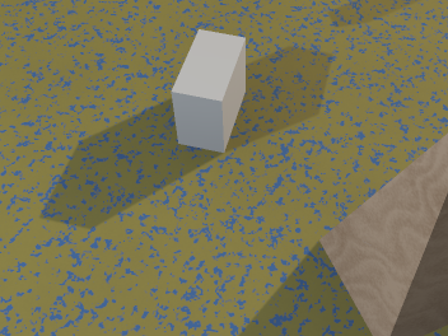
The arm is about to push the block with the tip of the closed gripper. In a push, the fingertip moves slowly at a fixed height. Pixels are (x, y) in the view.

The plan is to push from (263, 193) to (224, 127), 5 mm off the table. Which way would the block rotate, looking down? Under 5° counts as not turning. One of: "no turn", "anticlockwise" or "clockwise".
clockwise
